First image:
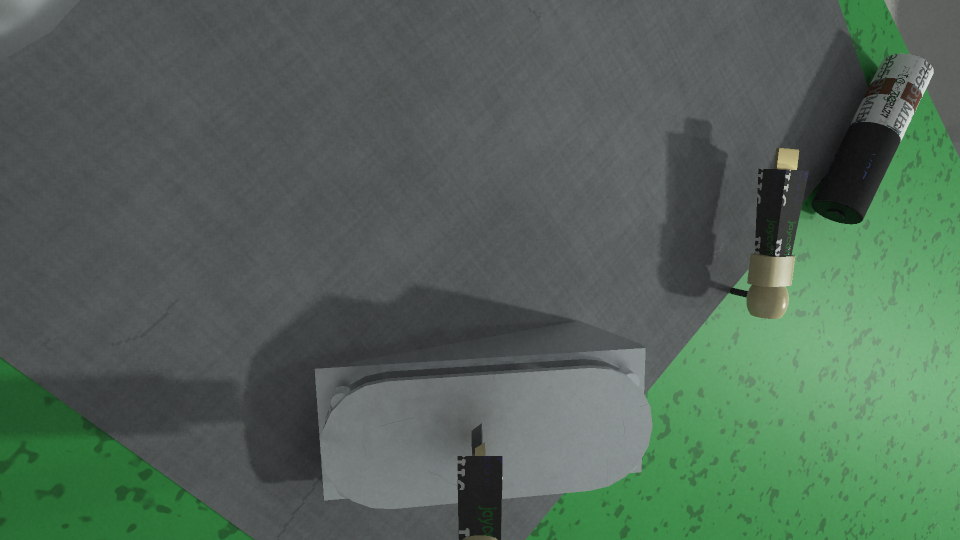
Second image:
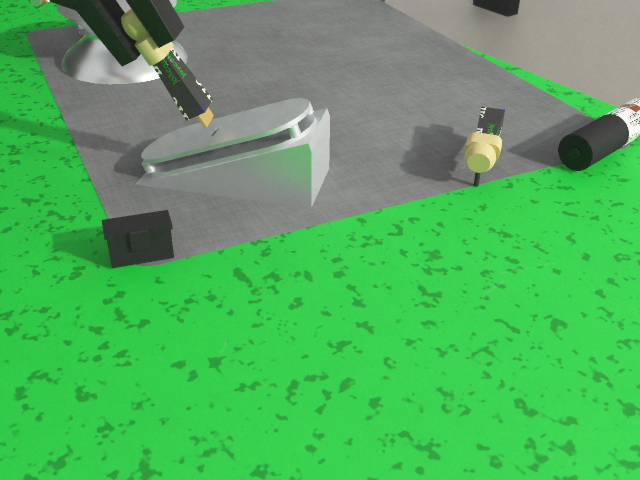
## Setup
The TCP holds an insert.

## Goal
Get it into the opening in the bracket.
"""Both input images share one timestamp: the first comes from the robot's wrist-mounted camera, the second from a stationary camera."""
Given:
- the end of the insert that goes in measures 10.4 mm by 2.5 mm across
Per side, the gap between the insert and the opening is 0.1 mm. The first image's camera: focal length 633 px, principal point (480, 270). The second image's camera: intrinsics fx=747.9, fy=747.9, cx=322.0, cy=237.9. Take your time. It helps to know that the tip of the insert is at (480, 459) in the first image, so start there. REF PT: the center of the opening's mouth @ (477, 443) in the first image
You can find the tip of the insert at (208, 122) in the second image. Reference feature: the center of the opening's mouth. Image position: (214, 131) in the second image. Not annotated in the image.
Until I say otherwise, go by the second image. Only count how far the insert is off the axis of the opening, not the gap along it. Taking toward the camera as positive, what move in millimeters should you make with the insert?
-1.4 mm

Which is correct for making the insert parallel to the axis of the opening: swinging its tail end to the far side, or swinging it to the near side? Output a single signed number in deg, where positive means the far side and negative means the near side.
+2.0

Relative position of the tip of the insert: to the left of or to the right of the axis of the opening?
Left

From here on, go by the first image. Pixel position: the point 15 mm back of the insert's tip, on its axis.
(480, 499)

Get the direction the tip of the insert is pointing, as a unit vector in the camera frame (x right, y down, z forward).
[0.00, -0.31, 0.95]

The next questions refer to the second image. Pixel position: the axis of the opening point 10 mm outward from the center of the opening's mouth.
(205, 111)

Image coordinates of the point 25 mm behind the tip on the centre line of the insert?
(176, 76)

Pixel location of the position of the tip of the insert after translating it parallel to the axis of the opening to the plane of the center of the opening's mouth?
(213, 133)

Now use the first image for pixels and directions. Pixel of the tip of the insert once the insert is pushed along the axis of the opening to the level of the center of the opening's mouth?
(477, 449)
